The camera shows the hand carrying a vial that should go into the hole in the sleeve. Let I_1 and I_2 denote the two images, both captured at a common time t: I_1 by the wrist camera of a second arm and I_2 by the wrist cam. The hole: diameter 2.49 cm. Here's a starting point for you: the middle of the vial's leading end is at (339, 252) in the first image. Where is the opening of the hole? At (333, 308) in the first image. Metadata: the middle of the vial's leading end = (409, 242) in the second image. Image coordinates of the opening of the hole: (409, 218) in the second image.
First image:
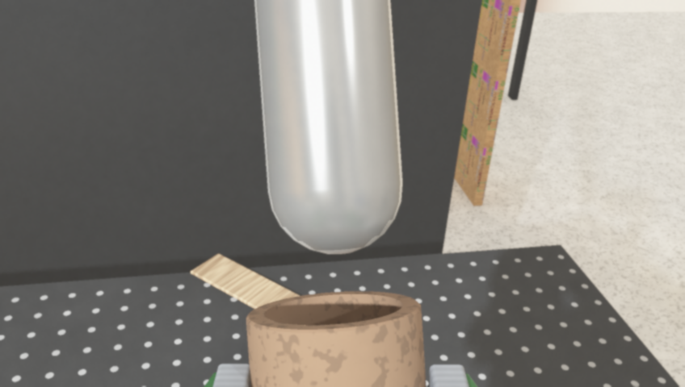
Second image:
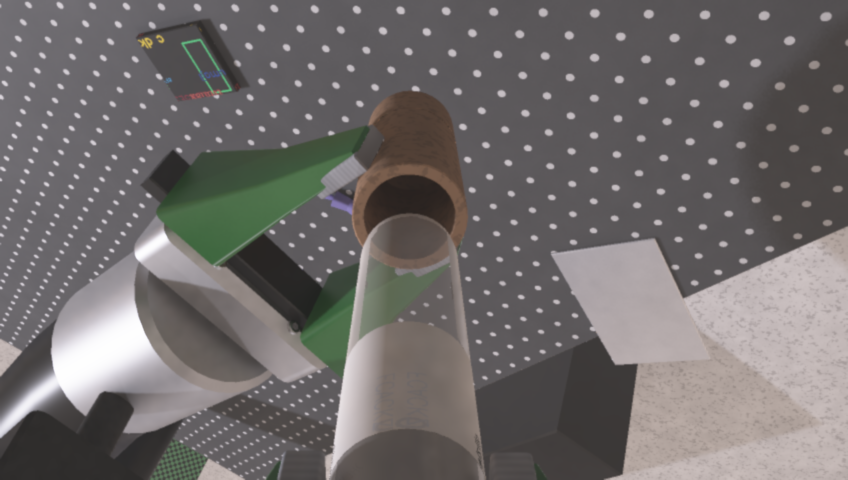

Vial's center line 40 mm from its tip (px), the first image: (324, 26)
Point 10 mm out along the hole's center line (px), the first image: (329, 252)
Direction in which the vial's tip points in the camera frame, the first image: [0.07, 1.00, 0.02]
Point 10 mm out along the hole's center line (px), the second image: (409, 232)
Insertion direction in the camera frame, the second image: [0.00, -0.40, 0.91]
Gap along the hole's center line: 0.010 m
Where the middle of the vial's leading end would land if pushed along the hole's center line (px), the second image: (409, 226)
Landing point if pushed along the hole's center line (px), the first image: (343, 309)
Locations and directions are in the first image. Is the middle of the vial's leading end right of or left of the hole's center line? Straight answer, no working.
Right
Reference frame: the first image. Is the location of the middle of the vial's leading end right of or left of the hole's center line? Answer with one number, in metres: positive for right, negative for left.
0.002
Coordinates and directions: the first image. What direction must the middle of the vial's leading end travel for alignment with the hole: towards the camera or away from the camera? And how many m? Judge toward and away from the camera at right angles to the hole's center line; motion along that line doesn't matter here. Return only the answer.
Away, 0.002 m
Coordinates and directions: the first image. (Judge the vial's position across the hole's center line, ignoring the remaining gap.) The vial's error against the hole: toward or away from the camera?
Toward
